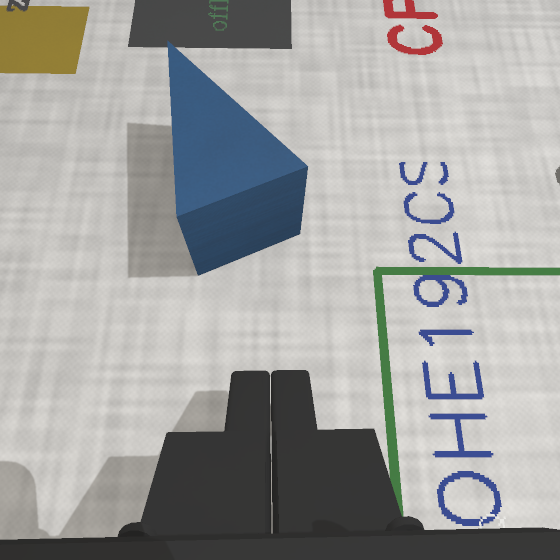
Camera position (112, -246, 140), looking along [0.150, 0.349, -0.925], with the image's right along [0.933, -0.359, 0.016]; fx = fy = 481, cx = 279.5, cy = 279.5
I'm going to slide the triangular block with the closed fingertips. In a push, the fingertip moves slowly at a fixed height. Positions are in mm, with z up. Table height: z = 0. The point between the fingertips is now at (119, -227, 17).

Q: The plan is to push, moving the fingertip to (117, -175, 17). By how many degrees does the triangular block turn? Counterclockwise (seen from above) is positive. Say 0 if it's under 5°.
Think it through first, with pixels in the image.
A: The push goes from (270, 389) to (200, 222).
In the image, it goes mostly up.
The center of mass is at (222, 176).
The push's line passes left of the center of mass.
Pushing up, left of the center of mass, turns it clockwise.
Answer: -23

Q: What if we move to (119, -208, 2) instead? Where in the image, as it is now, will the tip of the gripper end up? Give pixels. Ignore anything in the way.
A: (248, 337)

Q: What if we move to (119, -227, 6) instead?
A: (270, 396)

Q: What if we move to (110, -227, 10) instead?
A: (238, 406)

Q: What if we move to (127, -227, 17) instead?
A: (300, 378)
